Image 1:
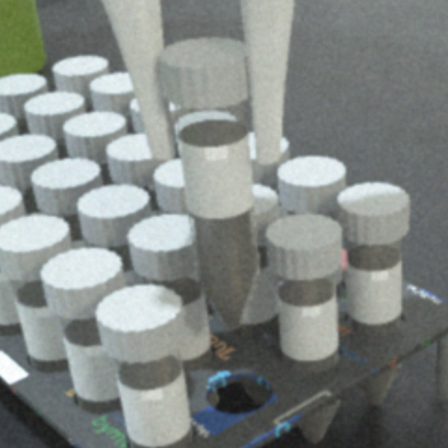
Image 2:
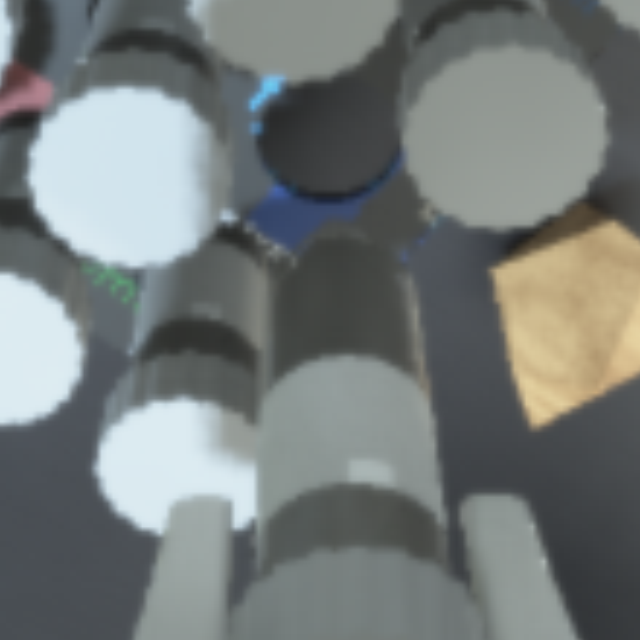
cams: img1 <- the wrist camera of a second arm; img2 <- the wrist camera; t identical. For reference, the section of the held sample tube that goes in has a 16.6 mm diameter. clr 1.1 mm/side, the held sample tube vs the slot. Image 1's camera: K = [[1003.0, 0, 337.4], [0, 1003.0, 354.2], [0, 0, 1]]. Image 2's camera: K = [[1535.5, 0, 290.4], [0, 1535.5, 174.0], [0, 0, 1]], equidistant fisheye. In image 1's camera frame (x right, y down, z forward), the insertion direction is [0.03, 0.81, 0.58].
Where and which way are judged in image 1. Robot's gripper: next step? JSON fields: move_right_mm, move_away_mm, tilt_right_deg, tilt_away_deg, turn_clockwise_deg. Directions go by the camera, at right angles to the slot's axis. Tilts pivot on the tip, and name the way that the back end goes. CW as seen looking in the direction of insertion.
{"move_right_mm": -0.2, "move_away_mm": 0.2, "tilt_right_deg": 0, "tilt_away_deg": 0, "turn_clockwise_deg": 0}
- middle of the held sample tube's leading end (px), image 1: (232, 325)
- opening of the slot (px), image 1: (239, 393)
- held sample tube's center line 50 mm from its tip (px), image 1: (215, 152)
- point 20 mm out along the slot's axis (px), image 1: (233, 335)
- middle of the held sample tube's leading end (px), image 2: (335, 232)
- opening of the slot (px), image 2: (329, 140)
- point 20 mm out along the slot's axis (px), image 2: (332, 217)
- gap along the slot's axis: 23.5 mm
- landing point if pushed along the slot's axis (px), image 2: (331, 140)
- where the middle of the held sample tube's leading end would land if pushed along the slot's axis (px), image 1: (240, 393)
